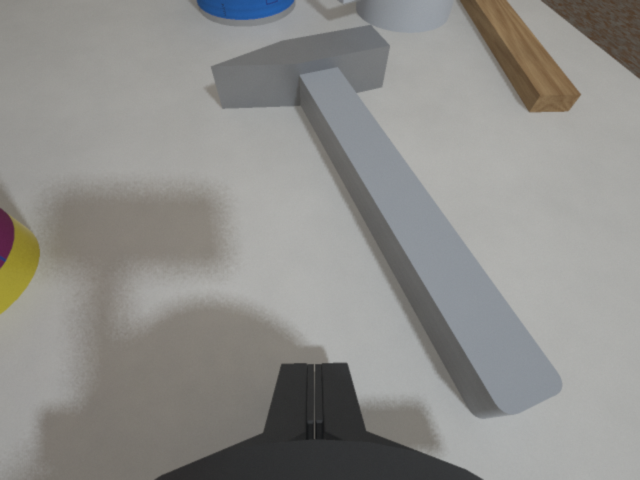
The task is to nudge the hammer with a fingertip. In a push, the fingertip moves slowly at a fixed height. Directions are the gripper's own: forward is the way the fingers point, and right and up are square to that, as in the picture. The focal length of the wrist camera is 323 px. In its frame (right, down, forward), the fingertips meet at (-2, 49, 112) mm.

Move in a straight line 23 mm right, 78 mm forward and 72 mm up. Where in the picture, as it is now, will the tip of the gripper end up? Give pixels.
(356, 160)

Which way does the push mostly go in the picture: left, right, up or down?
up

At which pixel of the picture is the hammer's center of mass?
(322, 79)

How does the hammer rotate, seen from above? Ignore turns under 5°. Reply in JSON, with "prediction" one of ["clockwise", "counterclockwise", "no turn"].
{"prediction": "counterclockwise"}

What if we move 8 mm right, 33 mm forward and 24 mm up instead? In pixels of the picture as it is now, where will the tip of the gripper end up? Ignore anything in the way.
(332, 279)
